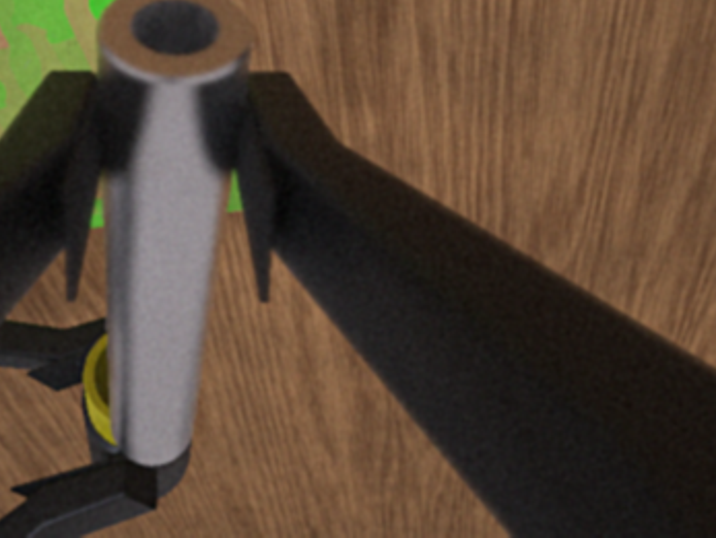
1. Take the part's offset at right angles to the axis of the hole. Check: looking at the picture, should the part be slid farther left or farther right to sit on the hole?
Farther left
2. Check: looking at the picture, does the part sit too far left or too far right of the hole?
Too far right
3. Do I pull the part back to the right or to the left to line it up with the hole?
left
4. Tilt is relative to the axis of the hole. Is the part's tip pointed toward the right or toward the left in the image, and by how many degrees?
Toward the left, 2°
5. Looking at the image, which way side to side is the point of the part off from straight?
Left
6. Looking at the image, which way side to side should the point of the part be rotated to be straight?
Right
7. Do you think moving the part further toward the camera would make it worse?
Yes
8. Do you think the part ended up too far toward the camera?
Yes
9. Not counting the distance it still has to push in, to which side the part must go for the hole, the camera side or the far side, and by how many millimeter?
To the far side, 11 mm.
